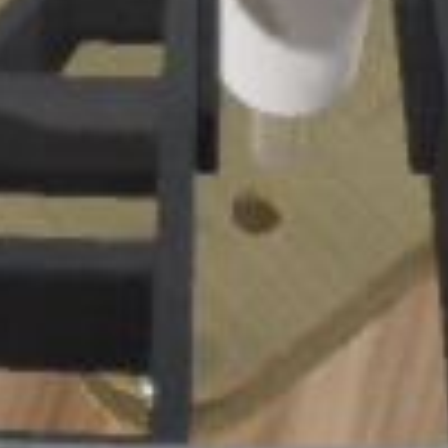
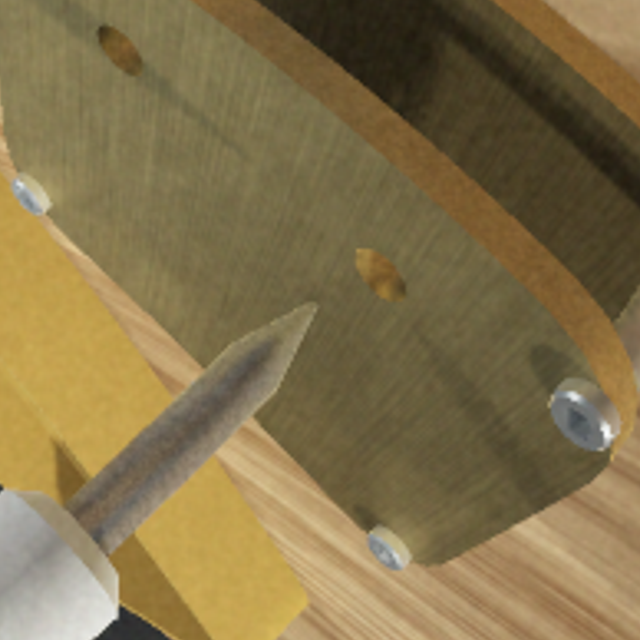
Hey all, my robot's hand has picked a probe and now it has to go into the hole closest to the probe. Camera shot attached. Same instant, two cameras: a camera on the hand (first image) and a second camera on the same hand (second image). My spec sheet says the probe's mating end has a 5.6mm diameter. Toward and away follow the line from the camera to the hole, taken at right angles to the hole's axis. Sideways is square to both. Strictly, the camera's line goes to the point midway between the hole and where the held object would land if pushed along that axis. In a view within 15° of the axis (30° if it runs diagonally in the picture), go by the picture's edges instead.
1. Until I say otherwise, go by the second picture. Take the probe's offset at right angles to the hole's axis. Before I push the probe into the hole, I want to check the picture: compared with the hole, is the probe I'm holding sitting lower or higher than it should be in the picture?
higher

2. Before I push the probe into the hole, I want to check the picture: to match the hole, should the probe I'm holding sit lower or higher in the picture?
lower
